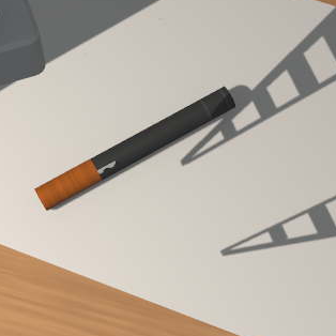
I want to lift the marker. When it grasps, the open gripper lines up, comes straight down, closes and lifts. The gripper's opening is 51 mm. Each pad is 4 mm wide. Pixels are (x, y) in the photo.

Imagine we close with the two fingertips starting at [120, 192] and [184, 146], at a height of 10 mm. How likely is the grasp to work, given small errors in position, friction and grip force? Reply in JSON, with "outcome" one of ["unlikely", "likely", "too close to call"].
{"outcome": "unlikely"}
